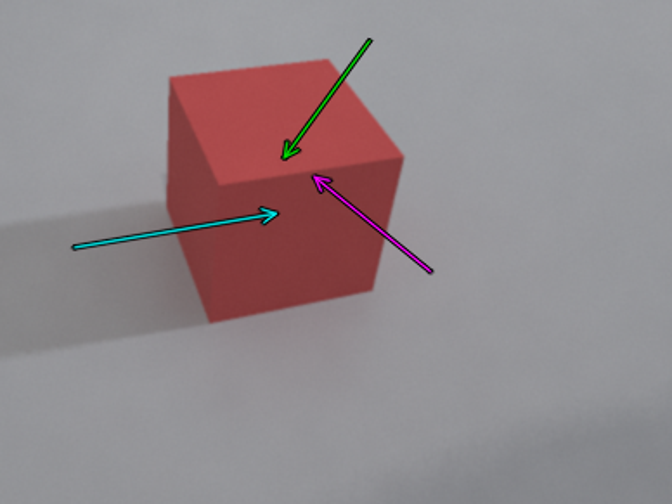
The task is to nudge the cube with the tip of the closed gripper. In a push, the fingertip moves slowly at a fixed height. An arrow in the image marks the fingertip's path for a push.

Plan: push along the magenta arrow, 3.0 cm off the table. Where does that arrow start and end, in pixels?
From (430, 271) to (314, 177)

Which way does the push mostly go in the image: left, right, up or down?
left

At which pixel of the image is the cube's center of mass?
(271, 185)

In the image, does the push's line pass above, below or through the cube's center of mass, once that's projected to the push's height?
Through it

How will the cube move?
It slides along with almost no turn.
